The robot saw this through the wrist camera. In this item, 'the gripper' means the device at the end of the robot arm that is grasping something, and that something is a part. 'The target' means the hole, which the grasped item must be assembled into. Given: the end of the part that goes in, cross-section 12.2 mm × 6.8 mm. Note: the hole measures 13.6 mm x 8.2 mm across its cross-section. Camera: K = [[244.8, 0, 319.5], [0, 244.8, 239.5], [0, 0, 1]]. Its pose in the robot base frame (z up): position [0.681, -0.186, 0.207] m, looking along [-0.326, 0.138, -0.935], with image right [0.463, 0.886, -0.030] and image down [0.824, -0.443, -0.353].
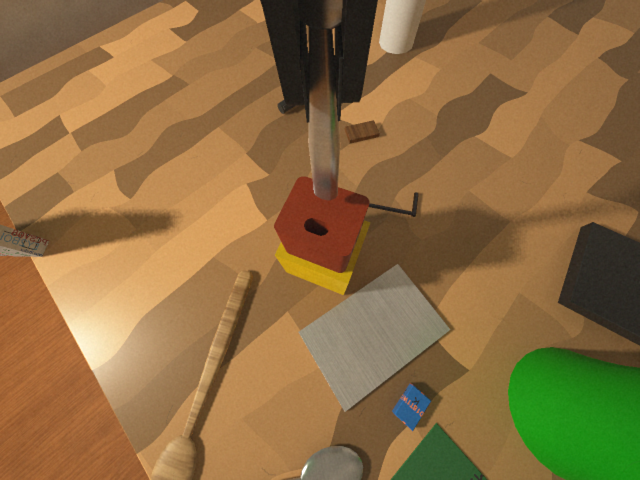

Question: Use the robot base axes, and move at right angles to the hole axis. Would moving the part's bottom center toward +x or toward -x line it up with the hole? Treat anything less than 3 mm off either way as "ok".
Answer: +x

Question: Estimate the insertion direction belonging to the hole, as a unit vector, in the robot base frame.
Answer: [0.00, 0.00, -1.00]

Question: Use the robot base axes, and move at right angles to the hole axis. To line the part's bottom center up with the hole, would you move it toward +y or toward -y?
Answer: -y

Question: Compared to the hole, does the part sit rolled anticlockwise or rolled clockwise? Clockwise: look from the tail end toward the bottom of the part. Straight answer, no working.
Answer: Anticlockwise

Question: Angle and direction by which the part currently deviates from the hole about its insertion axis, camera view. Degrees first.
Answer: 6° counterclockwise

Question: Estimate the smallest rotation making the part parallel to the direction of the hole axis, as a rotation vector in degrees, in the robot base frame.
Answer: [0, 0, 0]

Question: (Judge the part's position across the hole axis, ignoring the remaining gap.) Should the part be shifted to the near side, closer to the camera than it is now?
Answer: Yes

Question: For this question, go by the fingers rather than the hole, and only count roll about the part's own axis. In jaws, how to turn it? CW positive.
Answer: -18°

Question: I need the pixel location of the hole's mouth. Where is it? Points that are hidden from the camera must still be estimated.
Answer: (316, 226)

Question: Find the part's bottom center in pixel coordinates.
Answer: (325, 196)

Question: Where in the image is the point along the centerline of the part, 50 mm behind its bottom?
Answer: (323, 116)

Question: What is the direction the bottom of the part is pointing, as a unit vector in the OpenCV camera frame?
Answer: [0.04, 0.36, 0.93]

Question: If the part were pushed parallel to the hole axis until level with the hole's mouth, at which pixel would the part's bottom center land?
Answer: (326, 204)

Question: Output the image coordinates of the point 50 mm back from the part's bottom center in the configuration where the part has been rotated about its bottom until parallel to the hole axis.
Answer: (324, 116)

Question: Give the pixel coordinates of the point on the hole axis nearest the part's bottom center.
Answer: (315, 220)
